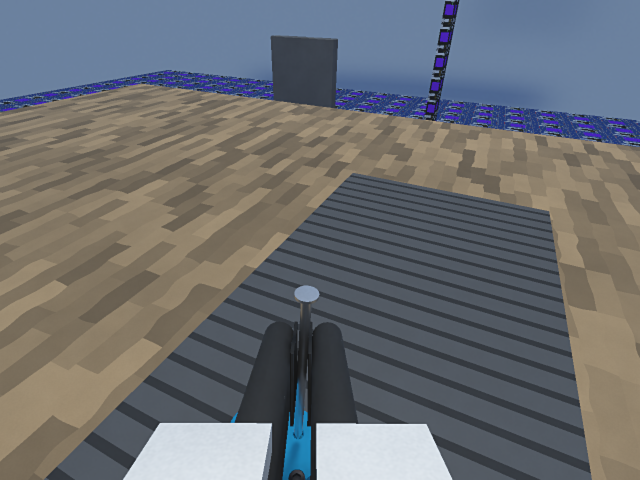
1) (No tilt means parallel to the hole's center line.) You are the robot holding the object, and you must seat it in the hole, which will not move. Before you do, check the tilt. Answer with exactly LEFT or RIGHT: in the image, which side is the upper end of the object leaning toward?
RIGHT
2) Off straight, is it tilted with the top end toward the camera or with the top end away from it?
Top away
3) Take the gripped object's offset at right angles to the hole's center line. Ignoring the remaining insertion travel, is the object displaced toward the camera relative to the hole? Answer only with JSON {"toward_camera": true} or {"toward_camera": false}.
{"toward_camera": true}
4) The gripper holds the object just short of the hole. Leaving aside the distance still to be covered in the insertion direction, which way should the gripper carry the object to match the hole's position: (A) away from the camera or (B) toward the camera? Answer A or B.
A
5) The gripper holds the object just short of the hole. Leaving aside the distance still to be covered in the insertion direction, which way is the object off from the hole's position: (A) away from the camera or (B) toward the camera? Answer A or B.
B
